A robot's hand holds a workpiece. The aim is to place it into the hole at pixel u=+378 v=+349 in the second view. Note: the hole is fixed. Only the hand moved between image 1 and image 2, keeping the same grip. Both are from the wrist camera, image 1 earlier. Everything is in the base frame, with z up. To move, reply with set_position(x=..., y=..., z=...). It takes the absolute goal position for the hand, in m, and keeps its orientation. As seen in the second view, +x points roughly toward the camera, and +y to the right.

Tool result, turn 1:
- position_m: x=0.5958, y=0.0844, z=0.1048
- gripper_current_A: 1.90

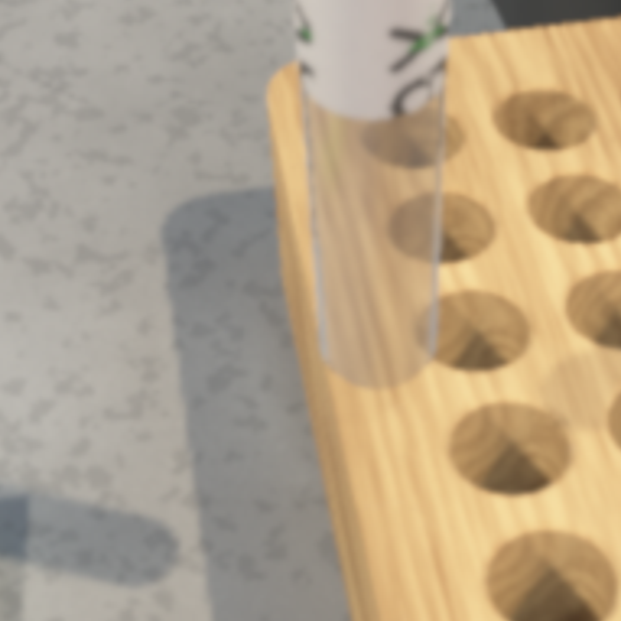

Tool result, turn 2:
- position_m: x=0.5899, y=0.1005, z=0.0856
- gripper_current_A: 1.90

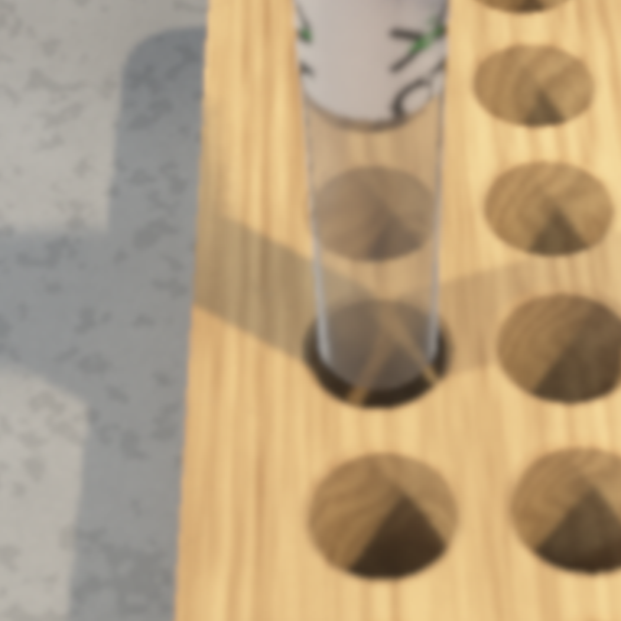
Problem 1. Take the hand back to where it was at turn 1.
set_position(x=0.5958, y=0.0844, z=0.1048)
